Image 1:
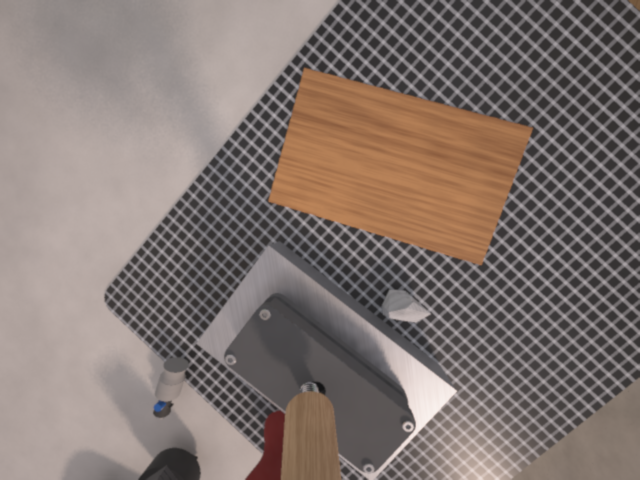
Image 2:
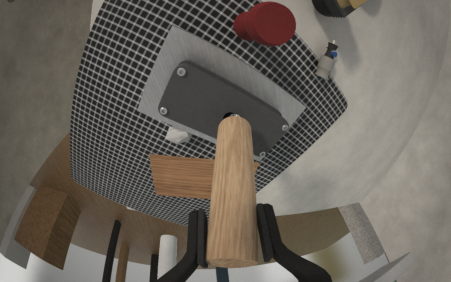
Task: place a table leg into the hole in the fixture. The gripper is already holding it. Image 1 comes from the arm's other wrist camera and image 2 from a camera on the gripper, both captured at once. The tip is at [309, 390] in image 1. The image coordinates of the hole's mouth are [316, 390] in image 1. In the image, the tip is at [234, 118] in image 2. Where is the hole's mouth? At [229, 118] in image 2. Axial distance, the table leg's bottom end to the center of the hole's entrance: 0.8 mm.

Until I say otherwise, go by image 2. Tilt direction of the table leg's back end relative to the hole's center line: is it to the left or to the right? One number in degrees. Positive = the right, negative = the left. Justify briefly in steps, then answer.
Tip at [234, 118]
50 mm back along its center line: [234, 163]
If it were straight, that would be at [247, 162]
The difference has a component of 13.1 px to the left
At about 1.8 px/mm, that's 13.1 / 1.8 = 7.3 mm
Its back end leans asin(7.3 / 50) = 8° that way, so its tip points to the right
Final answer: -8

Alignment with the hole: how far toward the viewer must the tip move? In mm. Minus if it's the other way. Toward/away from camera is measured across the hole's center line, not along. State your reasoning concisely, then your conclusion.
Image 2: tip at [234, 118], hole at [229, 118]
Image 1: tip at [309, 390], hole at [316, 390]
Let g be the gap along the axis, d the offset away from image 2's camera, and s the offset to the right in image 2
s ≈ 3.6 mm
In image 2 it looks 1.3 mm out along the axis: 0.5 g + 0.87 d - 0.02 s = 1.3
In image 1 it looks 0.4 mm out along the axis: 0.59 g - 0.77 d + 0.24 s = 0.4
Solving: g = 0.7 mm, d = 1.2 mm
Final answer: +1.2

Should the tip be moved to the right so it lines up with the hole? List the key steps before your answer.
Tip at [234, 118], hole at [229, 118]
Gap along the axis ≈ 0.8 mm
Pushed straight in, it lands at [234, 118]
Its miss has a component of 4.6 px to the right
Scale that way ≈ 1.26 px/mm
Offset = 4.6 / 1.26 = 3.7 mm
Final answer: no
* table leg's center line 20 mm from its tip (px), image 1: [309, 418]
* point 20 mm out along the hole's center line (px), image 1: [311, 418]
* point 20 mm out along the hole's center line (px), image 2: [233, 132]
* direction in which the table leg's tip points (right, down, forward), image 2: [0.05, -0.60, 0.80]
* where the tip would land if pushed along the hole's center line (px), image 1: [309, 389]

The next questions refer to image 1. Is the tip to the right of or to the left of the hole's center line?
left
